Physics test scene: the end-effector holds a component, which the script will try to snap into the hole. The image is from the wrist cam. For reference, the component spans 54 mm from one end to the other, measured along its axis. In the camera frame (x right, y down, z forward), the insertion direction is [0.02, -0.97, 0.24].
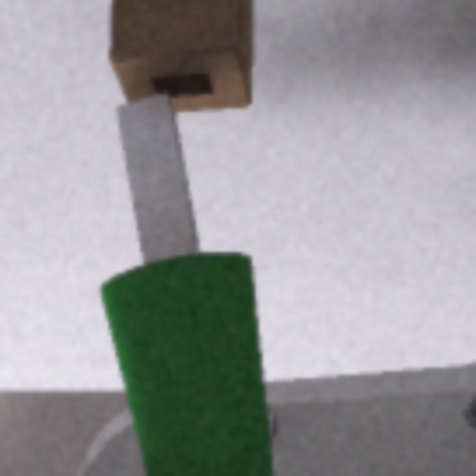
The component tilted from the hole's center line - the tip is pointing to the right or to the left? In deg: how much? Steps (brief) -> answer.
Tip at (145, 106)
30 mm back along its center line: (206, 451)
If it were straight, that would be at (134, 450)
The difference has a component of 72.8 px to the right
At about 12.55 px/mm, that's 72.8 / 12.55 = 5.8 mm
Its tail end leans asin(5.8 / 30) = 11° that way, so its tip points to the left
So: Left, 11°
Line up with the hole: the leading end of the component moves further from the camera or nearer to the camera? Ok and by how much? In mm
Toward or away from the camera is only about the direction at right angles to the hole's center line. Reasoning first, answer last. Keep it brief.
Tip at (145, 106), hole at (182, 85)
Gap along the axis ≈ 1.5 mm
Pushed straight in, it lands at (145, 90)
Its miss has a component of 6.0 px further from the camera
Scale that way ≈ 6.37 px/mm
Offset = 6.0 / 6.37 = 0.9 mm
So: Nearer, 0.9 mm
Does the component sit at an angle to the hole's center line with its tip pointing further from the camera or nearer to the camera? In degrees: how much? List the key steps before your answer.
If it were straight, the component would be seen about 60° from end-on
It's seen about 65° from end-on
Its tail end leans 65 - 60 = 5° further from the camera, so its tip points nearer to the camera
So: Nearer, 5°
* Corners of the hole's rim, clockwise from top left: (150, 77), (208, 72), (214, 94), (158, 98)
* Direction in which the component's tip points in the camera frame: [-0.17, -0.97, 0.15]
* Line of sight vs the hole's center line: 59°
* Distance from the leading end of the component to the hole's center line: 3.3 mm
